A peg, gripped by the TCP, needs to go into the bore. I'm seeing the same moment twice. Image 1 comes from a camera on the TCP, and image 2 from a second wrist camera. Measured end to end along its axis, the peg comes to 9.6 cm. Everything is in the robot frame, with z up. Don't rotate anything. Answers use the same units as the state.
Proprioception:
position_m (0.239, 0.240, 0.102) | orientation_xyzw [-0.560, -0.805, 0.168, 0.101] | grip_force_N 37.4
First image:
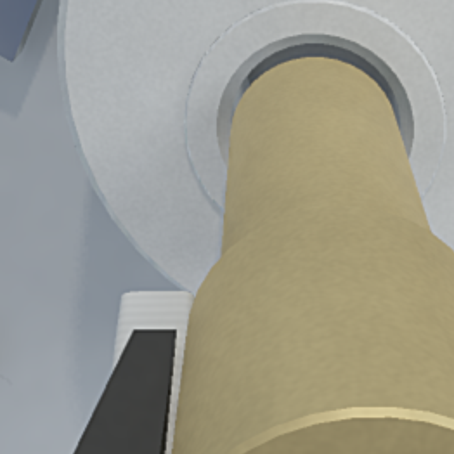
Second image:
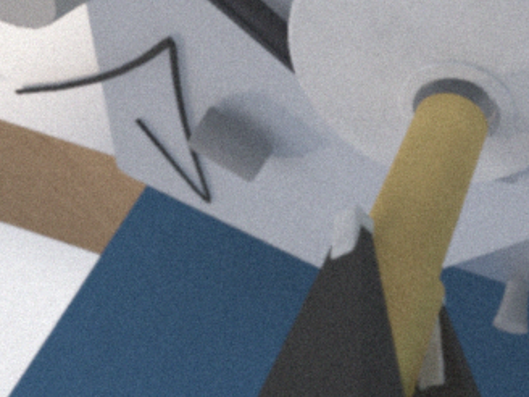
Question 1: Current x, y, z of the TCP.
(0.239, 0.240, 0.102)
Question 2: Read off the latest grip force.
37.4 N
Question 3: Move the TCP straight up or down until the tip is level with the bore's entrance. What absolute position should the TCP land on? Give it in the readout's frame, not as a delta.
(0.239, 0.240, 0.097)
